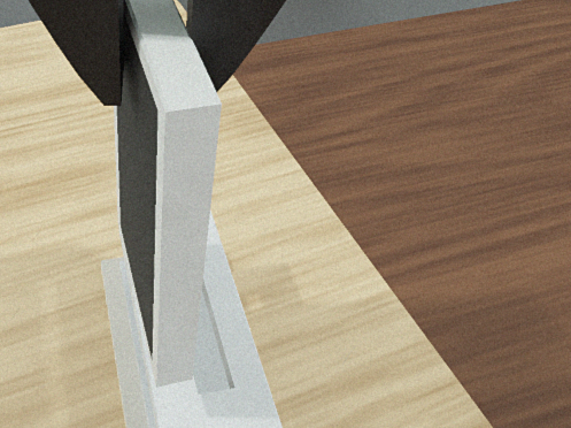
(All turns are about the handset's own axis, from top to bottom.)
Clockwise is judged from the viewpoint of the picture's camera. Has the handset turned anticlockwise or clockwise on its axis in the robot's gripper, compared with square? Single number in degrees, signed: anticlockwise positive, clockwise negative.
+13.7
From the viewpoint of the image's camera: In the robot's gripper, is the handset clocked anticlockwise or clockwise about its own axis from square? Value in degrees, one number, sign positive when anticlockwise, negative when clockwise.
+13.7
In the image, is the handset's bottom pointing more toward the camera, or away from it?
away
